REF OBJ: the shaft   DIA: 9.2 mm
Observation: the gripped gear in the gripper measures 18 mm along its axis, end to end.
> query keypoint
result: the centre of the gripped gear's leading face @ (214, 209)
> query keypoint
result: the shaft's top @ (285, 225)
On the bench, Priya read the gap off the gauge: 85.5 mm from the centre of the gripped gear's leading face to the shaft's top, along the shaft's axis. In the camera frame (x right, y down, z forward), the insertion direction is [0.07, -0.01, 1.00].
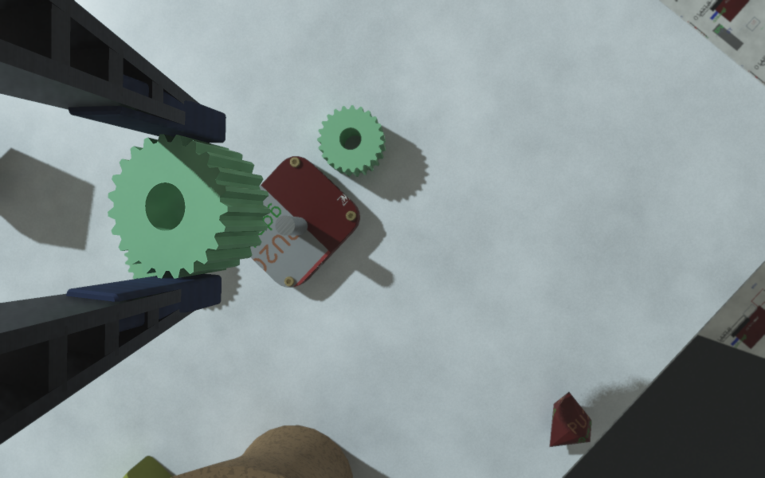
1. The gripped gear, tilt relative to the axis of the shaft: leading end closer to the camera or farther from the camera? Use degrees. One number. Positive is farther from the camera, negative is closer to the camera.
-11.8
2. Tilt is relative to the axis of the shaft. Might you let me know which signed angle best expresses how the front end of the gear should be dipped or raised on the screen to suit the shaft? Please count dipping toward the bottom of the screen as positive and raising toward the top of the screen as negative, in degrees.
+2.6°
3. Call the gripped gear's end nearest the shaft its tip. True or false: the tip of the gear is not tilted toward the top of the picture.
False
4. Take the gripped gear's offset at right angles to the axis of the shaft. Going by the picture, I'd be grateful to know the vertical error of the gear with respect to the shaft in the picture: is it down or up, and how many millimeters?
Up, 3 mm
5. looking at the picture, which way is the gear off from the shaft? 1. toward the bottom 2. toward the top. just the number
2
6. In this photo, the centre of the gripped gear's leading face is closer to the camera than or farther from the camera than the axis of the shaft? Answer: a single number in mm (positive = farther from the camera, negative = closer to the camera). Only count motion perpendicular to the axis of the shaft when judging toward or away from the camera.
-6
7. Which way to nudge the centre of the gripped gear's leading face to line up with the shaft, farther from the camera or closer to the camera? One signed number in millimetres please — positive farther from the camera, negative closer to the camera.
6
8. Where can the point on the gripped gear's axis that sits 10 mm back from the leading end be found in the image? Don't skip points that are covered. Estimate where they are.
(188, 207)
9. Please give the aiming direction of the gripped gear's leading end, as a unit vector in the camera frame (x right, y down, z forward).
[0.27, -0.04, 0.96]
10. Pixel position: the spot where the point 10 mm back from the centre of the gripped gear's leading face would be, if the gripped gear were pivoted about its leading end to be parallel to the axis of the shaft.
(196, 206)
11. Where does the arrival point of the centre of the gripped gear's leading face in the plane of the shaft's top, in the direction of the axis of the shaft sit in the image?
(297, 219)
